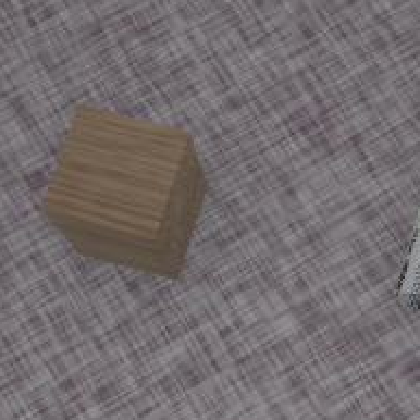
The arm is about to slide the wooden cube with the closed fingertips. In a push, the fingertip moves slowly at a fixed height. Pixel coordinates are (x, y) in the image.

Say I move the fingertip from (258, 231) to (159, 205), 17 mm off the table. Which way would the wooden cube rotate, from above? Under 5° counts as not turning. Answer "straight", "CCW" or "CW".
straight
